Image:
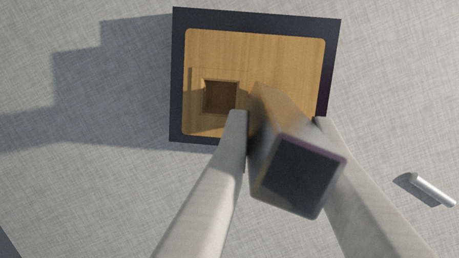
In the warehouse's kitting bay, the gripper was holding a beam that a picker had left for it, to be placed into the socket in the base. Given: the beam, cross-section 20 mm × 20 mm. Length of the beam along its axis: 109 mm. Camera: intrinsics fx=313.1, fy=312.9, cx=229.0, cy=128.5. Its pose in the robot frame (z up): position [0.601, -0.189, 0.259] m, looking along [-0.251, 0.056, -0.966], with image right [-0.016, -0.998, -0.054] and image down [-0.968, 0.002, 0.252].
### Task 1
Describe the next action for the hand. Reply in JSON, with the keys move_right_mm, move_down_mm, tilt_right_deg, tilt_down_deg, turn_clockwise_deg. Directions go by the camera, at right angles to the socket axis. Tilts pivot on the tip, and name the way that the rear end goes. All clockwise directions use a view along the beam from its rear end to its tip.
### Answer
{"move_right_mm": -27.8, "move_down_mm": -0.6, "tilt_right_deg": -2, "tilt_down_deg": -1, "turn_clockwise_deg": -18}
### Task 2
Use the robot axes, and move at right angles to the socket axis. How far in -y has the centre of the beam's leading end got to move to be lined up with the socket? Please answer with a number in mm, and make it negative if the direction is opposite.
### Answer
-28
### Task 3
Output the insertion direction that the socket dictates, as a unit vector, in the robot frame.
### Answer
[0.00, 0.00, -1.00]
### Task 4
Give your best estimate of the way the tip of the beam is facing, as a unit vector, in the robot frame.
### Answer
[0.02, 0.03, -1.00]
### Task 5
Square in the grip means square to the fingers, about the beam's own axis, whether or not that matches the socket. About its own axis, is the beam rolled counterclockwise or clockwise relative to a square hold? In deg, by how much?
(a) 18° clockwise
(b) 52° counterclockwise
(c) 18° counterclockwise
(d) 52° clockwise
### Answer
a
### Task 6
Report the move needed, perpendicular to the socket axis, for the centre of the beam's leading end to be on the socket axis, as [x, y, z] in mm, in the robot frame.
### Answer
[1.1, 27.8, 0.0]
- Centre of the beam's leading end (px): (264, 101)
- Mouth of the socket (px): (219, 98)
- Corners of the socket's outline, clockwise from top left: (203, 79), (237, 82), (234, 115), (201, 113)
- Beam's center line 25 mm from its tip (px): (268, 110)
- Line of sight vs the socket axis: 10°
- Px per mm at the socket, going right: 1.6
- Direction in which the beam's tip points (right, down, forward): [0.03, -0.27, 0.96]
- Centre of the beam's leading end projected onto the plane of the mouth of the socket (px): (263, 99)
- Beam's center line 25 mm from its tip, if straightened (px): (266, 109)
